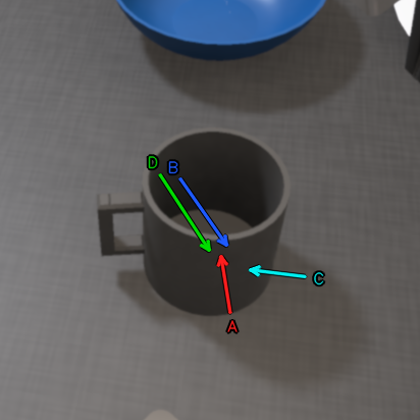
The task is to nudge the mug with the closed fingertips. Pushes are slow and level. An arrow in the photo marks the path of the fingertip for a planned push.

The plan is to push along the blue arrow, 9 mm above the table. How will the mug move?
It slides, and turns clockwise by about 20° (seen from above).
